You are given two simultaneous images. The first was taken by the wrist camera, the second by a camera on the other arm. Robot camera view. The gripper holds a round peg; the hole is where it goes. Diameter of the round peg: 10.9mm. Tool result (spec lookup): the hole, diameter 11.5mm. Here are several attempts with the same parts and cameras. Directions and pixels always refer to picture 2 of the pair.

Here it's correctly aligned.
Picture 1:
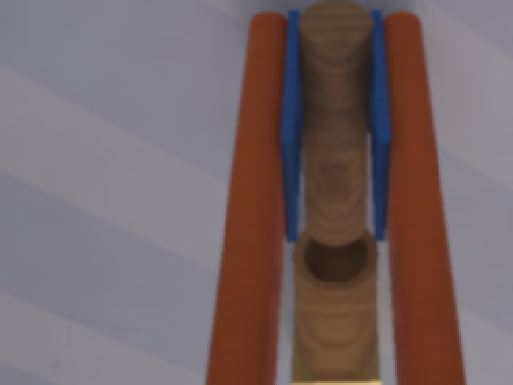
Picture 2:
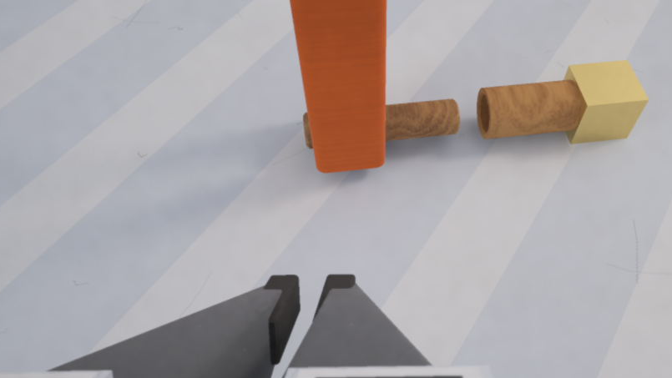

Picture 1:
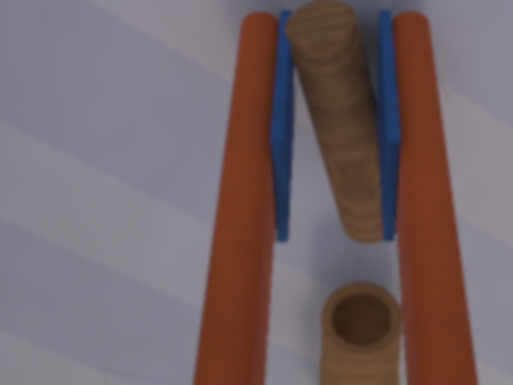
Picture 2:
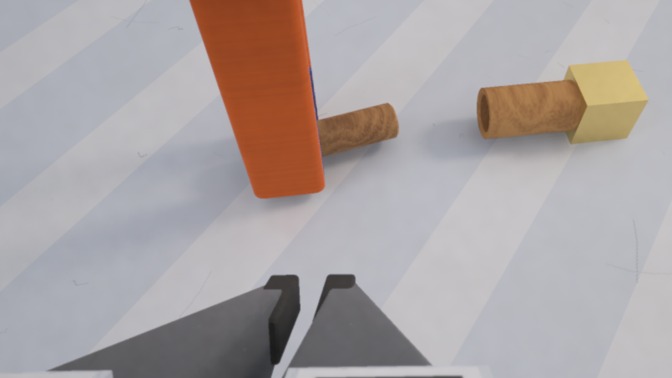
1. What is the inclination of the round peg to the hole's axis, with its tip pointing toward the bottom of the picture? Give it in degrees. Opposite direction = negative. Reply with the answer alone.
-8

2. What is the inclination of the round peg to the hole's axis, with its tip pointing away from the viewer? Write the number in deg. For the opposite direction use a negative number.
7

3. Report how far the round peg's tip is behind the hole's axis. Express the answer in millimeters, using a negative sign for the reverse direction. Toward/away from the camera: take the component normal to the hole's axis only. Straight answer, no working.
1.4

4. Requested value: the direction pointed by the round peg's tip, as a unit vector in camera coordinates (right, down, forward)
[0.94, -0.28, 0.19]
